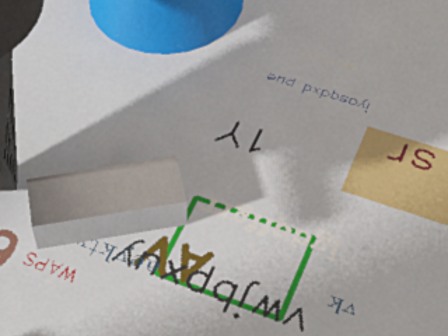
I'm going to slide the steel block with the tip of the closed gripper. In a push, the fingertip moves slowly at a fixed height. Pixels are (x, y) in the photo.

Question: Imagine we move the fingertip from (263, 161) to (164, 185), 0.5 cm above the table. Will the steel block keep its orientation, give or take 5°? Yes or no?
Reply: Yes
